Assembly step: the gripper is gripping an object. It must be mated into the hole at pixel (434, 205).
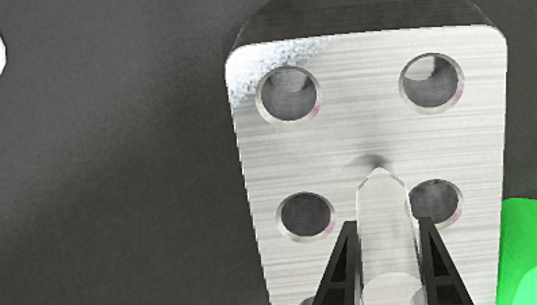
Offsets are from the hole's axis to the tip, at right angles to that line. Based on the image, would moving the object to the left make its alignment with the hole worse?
Yes
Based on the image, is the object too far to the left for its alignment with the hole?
Yes
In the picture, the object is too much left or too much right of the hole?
Too much left
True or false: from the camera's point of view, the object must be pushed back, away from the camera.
True
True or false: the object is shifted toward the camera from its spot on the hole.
True
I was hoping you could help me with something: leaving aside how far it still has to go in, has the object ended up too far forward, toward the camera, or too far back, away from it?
forward
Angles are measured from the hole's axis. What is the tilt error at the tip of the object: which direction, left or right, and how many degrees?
Right, 2°
